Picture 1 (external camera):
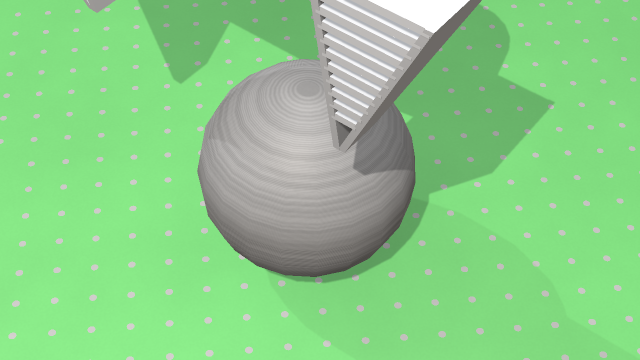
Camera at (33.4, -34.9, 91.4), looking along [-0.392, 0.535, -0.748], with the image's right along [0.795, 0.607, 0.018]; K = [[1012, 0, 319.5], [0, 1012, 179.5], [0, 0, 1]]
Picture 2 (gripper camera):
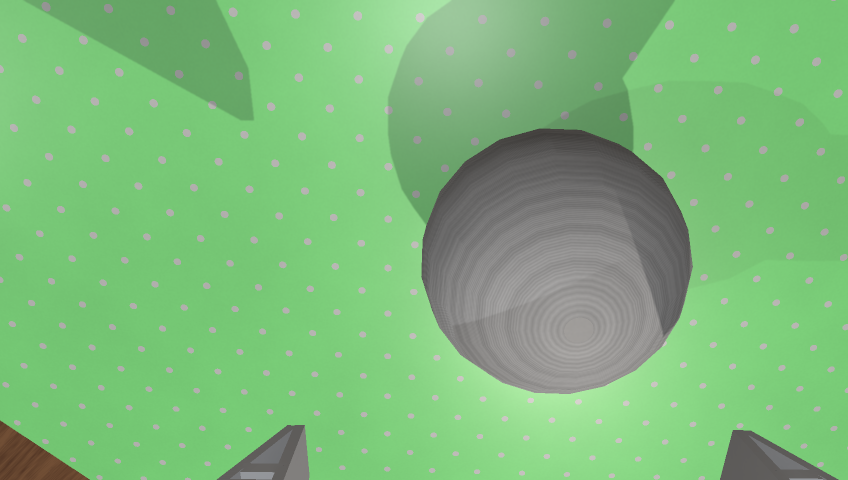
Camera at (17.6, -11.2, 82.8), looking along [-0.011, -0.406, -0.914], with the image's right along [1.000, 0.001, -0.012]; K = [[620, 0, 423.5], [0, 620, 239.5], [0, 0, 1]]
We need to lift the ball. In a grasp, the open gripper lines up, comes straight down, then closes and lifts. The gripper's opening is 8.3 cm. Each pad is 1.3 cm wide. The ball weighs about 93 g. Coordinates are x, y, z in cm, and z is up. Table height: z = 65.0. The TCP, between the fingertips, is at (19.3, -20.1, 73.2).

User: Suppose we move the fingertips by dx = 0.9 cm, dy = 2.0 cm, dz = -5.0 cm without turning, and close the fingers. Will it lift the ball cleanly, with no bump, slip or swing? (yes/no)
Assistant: yes

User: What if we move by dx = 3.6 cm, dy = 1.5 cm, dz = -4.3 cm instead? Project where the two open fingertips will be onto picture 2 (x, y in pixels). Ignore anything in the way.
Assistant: (476, 284) and (808, 287)

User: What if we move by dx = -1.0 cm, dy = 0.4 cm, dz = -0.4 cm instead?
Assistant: (261, 422) and (672, 427)
